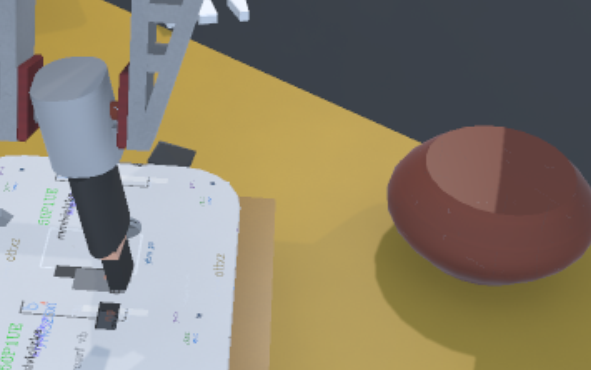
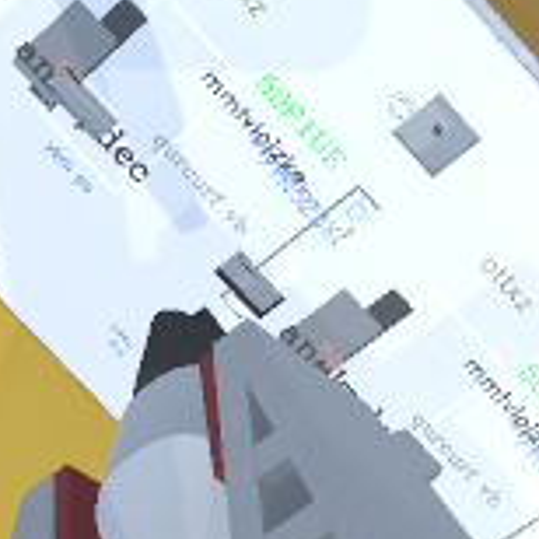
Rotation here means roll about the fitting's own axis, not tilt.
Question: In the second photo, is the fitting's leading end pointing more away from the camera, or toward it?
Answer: Away
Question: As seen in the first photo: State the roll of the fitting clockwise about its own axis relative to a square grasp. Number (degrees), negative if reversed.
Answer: 6
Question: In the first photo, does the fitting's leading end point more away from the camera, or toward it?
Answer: Away
